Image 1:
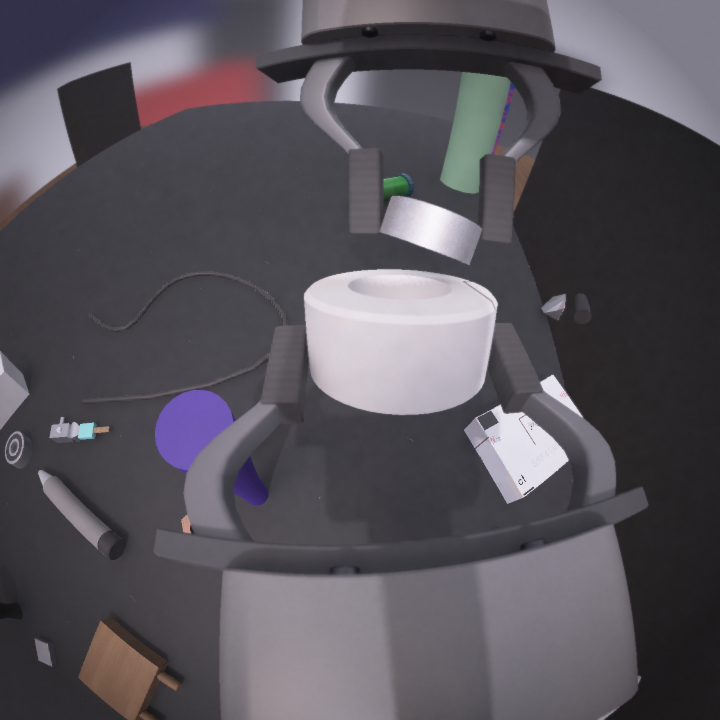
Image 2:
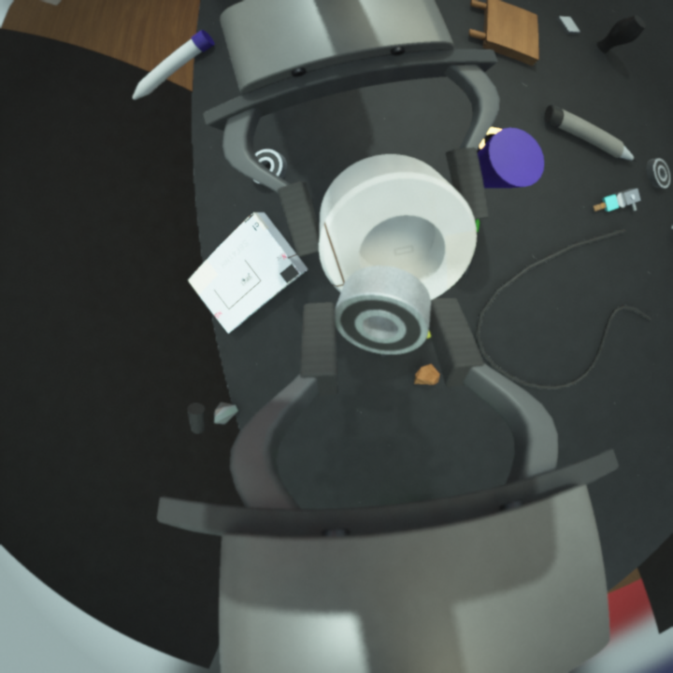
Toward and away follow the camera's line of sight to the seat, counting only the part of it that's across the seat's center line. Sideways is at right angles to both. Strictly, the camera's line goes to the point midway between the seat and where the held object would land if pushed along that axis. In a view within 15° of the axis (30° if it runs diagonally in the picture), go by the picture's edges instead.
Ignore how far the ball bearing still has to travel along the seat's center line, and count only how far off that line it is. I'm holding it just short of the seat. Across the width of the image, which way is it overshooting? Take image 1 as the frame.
To the right.
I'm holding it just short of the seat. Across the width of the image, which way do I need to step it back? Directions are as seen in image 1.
To the left.
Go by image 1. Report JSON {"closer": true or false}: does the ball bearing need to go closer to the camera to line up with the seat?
{"closer": true}
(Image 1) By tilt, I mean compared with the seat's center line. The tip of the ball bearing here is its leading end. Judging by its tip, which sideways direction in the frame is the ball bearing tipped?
Left
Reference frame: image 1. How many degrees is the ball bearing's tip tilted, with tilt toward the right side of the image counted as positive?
-17°
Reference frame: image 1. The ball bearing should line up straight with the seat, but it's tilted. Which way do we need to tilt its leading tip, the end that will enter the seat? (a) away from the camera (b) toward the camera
a
